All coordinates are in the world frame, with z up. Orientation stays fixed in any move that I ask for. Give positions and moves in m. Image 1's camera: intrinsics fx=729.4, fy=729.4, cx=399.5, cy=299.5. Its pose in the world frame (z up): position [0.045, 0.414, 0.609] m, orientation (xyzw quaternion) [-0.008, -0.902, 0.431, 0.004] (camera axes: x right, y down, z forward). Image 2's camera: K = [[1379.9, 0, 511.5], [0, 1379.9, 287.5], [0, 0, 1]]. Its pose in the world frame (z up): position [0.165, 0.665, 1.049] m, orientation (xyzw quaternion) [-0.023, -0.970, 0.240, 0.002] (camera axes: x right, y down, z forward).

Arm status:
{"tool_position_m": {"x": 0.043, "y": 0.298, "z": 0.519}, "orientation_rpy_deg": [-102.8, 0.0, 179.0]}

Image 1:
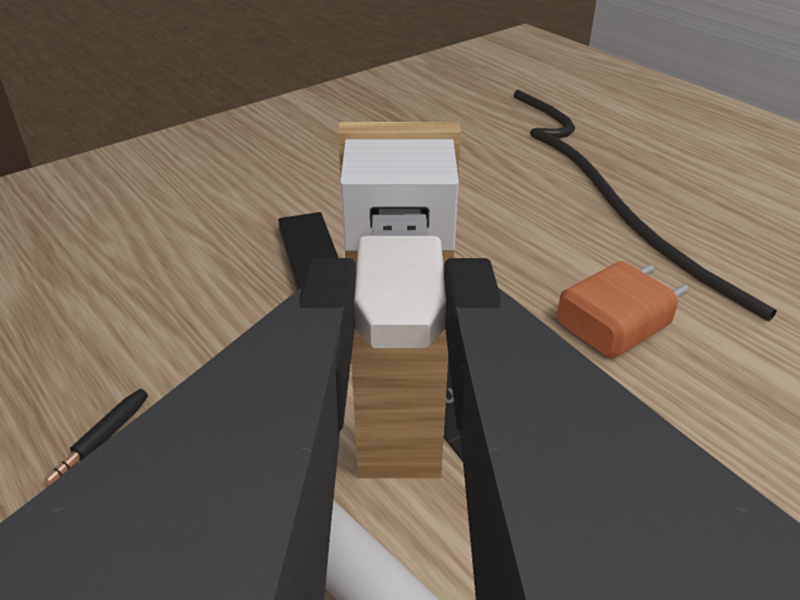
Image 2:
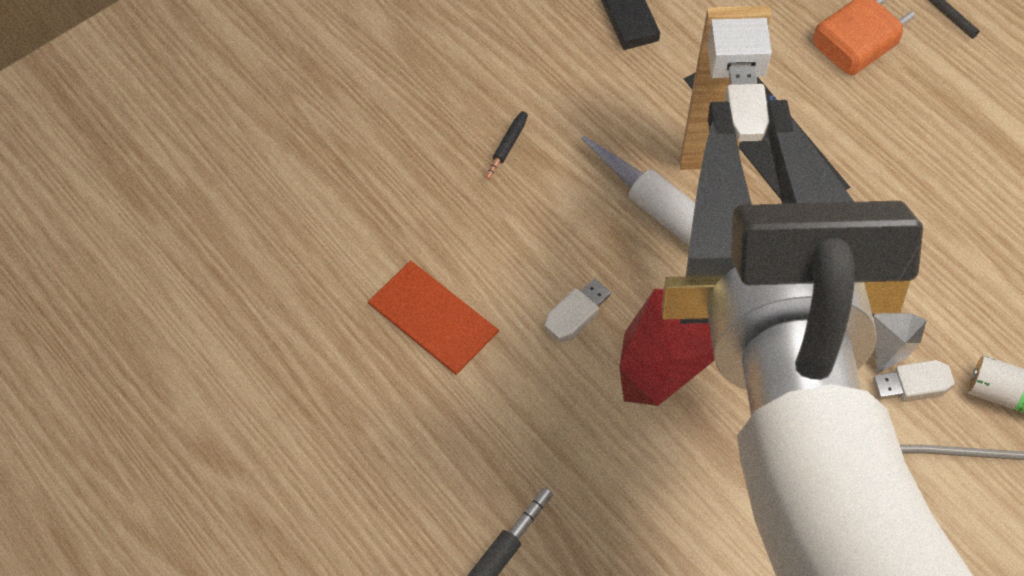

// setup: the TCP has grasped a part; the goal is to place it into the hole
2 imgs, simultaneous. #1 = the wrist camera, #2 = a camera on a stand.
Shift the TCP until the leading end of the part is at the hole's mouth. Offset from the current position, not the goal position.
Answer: {"x": 0.000, "y": -0.002, "z": 0.000}

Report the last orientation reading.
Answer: [-102.8, 0.0, 179.0]
